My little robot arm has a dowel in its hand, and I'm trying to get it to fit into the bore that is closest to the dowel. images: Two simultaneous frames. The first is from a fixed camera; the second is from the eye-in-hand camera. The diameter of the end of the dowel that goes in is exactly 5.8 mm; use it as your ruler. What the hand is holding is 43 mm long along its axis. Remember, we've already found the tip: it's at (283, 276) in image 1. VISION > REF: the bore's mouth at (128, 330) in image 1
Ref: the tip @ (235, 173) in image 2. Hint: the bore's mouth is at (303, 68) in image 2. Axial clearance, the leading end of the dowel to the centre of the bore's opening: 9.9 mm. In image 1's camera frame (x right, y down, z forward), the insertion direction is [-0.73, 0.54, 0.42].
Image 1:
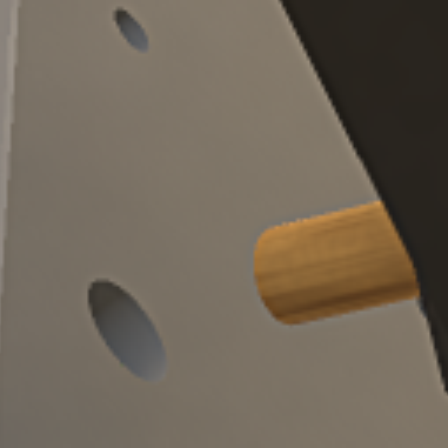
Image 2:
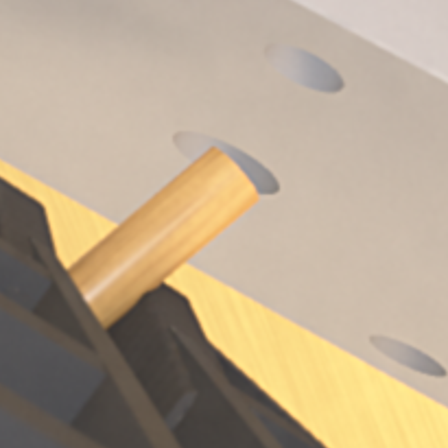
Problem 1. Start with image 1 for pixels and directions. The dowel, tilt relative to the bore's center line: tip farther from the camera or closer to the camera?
Farther
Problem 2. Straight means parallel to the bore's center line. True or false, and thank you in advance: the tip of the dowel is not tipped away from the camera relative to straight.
False
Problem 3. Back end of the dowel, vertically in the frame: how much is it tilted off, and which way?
16.9°, down
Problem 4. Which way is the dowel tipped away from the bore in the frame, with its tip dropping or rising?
rising
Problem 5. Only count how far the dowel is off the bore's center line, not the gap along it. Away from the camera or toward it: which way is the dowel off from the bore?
away
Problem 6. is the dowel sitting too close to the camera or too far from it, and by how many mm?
too far from the camera, 0.7 mm
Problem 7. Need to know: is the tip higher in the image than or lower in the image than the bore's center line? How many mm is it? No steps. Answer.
Lower, 2.5 mm
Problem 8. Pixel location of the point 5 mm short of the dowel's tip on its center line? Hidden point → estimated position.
(354, 259)
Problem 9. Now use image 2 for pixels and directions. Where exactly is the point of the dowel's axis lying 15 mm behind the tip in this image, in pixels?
(95, 291)
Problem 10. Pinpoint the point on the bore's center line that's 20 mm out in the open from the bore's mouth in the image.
(191, 278)
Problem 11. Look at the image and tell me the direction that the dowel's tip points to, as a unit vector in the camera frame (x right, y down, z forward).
[0.77, -0.64, 0.05]
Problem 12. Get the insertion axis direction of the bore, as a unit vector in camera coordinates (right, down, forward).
[0.50, -0.84, 0.23]
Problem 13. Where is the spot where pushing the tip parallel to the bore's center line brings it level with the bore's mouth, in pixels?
(288, 73)
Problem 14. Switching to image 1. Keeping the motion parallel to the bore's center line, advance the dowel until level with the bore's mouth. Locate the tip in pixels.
(155, 362)
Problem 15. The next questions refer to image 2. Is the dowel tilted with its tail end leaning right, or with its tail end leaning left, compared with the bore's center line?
Left
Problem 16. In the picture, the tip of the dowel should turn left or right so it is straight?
left
